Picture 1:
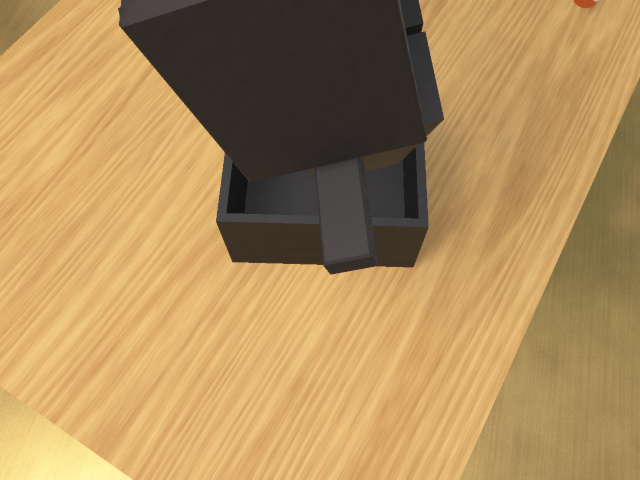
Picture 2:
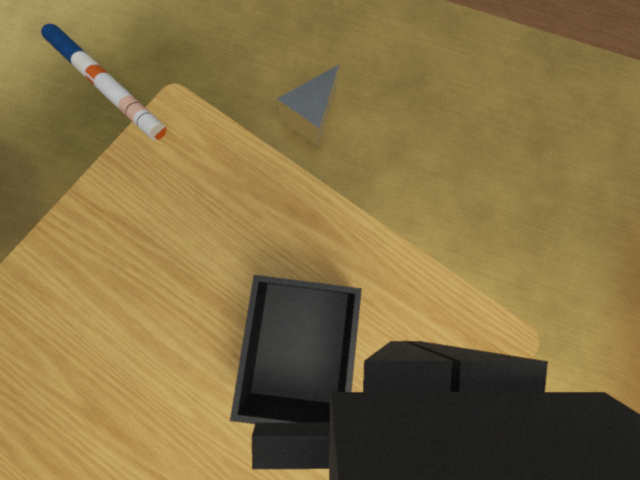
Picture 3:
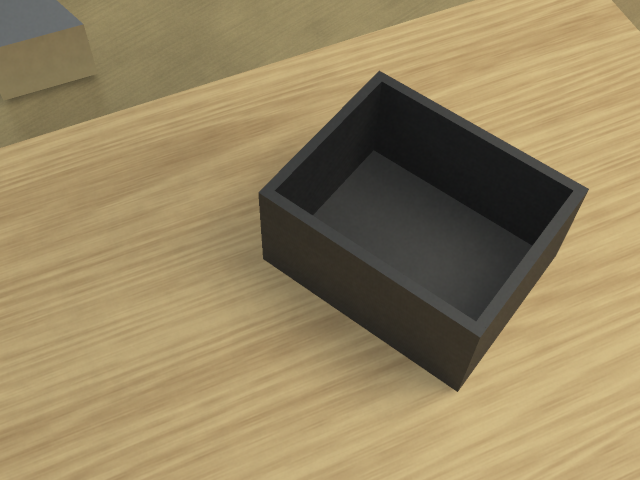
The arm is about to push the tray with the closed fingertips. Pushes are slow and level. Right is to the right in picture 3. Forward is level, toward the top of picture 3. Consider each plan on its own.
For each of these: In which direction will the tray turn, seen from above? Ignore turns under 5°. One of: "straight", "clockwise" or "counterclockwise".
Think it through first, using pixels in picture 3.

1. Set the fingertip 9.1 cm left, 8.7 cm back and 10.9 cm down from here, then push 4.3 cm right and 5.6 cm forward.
Center of mass: (415, 232)
Path: (211, 346) to (328, 218)
Looking along the push, its line passes 3.4 cm left of the center of mass.
Pushing on the left turns it clockwise.
Answer: clockwise

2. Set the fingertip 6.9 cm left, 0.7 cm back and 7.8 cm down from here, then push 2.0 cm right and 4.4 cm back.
Center of mass: (415, 232)
Path: (276, 119) to (329, 215)
Looking along the push, its line passes 3.2 cm right of the center of mass.
Pushing on the right turns it counterclockwise.
Answer: counterclockwise
